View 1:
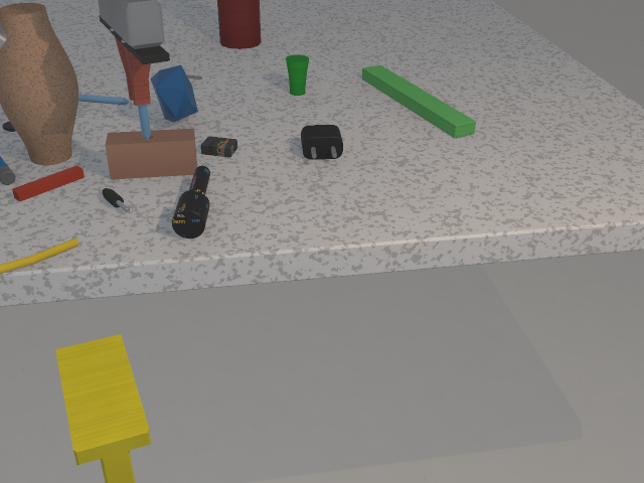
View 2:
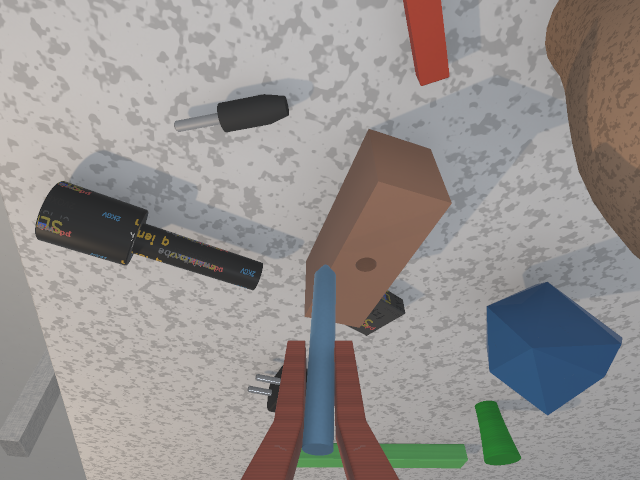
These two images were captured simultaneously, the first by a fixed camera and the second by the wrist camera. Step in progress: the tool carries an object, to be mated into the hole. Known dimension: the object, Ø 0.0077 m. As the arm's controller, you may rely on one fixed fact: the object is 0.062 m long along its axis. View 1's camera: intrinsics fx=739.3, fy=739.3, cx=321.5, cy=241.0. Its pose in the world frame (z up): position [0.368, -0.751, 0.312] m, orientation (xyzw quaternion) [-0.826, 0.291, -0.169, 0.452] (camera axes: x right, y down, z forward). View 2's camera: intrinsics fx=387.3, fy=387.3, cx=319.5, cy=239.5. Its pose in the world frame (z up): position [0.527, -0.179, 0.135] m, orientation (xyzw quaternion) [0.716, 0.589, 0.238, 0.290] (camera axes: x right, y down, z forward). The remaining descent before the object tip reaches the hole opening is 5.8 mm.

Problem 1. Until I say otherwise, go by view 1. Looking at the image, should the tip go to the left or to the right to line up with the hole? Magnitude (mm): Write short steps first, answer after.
Tip at (147, 138), hole at (148, 137)
Gap along the axis ≈ 5.8 mm
Pushed straight in, it lands at (148, 144)
Its miss has a component of 1.5 px to the left
Scale that way ≈ 1.15 px/mm
Offset = 1.5 / 1.15 = 1.3 mm
Final answer: 1.3 mm right
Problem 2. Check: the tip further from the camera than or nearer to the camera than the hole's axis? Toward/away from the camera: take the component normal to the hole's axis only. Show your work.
View 1: tip at (147, 138), hole at (148, 137)
View 2: tip at (325, 266), hole at (366, 264)
Let g be the gap along the axis, d the offset away from view 1's camera, and s the offset to the right in view 1
s ≈ -1.3 mm
In view 1 it looks -1.3 mm out along the axis: 0.92 g + 0.4 d = -1.3
In view 2 it looks -14.6 mm across the axis (right is positive): 0.92 d - 0.4 s = -14.6
Solving: g = 5.7 mm, d = -16.4 mm
Final answer: Nearer
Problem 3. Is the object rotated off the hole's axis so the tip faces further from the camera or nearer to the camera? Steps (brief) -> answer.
If it were straight, the object would be seen about 66° from end-on
It's seen about 63° from end-on
Its rear end leans 66 - 63 = 3° nearer to the camera, so its tip points further from the camera
Final answer: Further
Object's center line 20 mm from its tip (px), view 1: (144, 117)
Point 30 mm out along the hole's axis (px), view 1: (144, 105)
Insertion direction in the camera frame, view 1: [-0.02, 0.85, 0.53]
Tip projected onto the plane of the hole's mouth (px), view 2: (325, 255)
